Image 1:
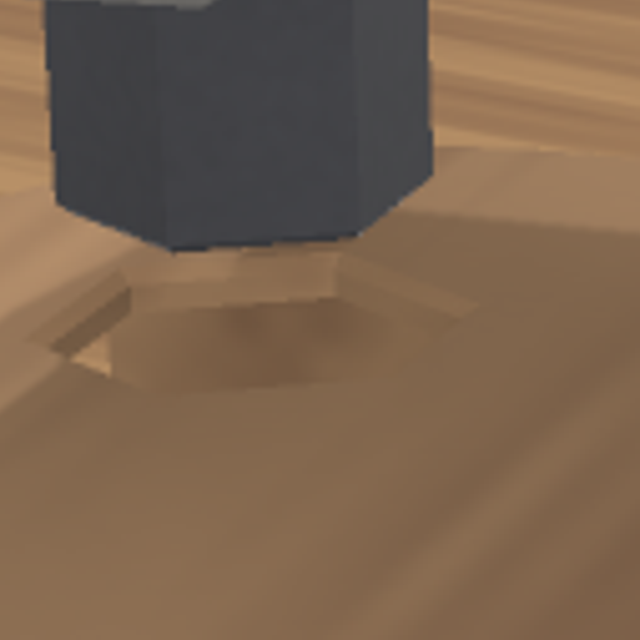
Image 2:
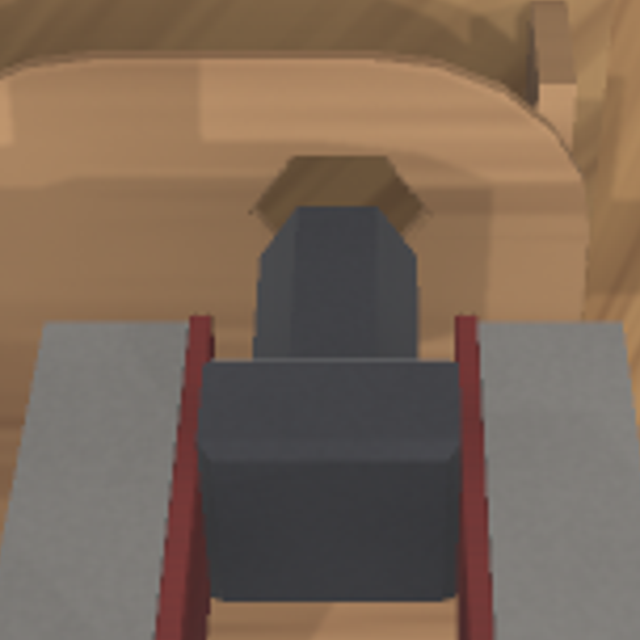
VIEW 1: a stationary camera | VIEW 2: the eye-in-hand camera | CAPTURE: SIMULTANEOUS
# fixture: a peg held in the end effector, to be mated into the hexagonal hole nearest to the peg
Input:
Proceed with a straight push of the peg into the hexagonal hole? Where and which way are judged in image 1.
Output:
Yes. It's lined up and straight, so slide it straight in.
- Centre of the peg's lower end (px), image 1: [245, 198]
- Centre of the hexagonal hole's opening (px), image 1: [252, 321]
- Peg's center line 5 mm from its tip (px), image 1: [238, 55]
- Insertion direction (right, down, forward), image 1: [0.02, 0.92, 0.40]
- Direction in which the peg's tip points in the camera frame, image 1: [0.03, 0.92, 0.40]
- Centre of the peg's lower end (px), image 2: [338, 253]
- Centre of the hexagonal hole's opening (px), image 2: [339, 216]
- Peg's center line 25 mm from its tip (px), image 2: [331, 503]
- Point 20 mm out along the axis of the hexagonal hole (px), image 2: [334, 402]
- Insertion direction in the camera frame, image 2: [0.00, -0.63, 0.78]
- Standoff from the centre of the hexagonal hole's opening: 4.4 mm
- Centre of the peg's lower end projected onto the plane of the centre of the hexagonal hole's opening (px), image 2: [339, 215]
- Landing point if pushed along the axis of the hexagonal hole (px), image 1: [251, 321]
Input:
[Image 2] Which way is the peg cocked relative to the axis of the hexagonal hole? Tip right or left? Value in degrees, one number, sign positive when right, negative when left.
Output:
0
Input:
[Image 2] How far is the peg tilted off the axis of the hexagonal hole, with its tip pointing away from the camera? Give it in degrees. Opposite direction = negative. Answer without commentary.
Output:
0
